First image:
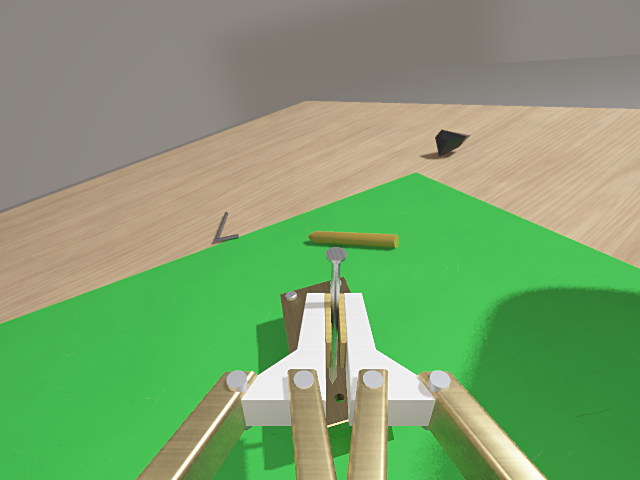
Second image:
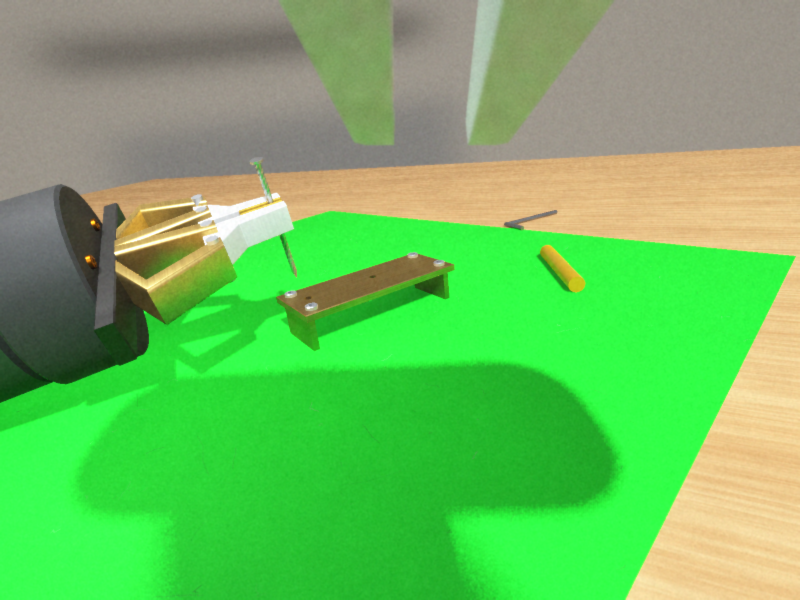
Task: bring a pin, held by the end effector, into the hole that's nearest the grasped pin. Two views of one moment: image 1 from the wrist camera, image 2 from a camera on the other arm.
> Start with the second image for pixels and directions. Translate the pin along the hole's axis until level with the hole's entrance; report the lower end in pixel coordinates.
[301, 299]

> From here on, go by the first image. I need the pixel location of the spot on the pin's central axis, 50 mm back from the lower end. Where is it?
[335, 271]

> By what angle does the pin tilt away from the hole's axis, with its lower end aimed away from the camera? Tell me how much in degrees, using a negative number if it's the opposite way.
+11

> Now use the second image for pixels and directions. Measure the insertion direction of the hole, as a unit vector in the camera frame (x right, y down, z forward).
[0.11, 0.92, 0.36]

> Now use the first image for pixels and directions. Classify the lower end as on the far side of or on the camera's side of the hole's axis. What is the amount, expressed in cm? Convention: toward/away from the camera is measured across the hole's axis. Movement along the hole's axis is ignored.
Camera's side, 0.33 cm

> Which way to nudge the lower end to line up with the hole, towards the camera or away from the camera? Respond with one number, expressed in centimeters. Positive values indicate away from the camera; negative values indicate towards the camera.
+0.33

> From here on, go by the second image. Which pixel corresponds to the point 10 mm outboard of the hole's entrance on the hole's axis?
[304, 277]

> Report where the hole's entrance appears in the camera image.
[308, 298]

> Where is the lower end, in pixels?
[296, 277]

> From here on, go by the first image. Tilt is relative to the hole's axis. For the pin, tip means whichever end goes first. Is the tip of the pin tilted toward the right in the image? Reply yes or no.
no

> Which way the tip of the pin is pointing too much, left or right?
It points too much to the left.

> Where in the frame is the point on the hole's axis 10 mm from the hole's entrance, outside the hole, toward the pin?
[333, 378]

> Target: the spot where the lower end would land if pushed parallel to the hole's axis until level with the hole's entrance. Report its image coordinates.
[338, 406]

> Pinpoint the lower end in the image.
[332, 383]

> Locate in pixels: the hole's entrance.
[339, 398]
